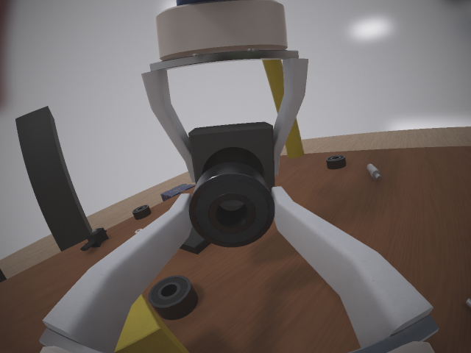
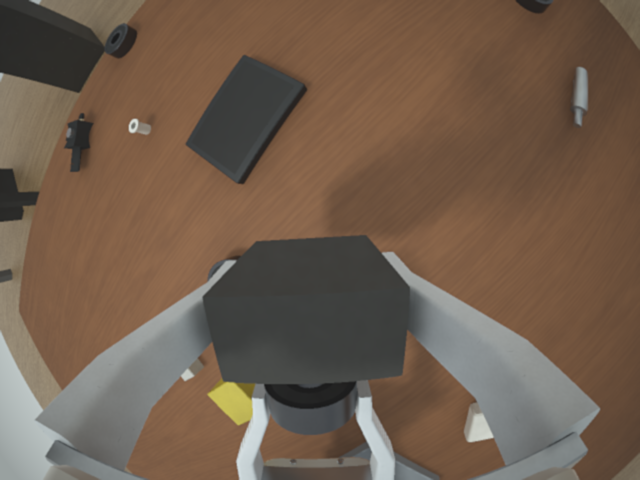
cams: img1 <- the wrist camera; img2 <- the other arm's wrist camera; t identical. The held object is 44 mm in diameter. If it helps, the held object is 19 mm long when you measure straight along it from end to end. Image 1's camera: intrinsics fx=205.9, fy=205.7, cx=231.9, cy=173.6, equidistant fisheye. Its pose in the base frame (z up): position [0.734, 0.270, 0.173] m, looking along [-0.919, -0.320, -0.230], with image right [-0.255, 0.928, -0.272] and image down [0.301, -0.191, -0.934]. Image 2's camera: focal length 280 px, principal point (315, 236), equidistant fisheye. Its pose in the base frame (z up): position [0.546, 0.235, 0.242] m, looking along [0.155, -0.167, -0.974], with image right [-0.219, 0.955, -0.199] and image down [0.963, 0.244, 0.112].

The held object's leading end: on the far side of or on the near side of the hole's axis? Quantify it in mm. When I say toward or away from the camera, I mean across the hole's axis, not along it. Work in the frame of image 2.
Far side, 2.8 mm
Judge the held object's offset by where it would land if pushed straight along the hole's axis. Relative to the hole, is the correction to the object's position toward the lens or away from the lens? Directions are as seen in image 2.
Toward the lens
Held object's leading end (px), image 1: (231, 198)
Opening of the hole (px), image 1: (233, 178)
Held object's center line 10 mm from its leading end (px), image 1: (231, 206)
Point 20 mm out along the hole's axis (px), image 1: (234, 189)
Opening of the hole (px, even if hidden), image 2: (310, 332)
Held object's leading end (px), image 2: (310, 376)
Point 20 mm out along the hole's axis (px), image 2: (313, 369)
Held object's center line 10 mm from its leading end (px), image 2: (311, 391)
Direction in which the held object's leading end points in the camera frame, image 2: [-0.06, -0.98, -0.20]
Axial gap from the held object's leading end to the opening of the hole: 26.4 mm
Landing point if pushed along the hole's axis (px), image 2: (305, 329)
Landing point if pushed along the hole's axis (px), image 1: (230, 181)
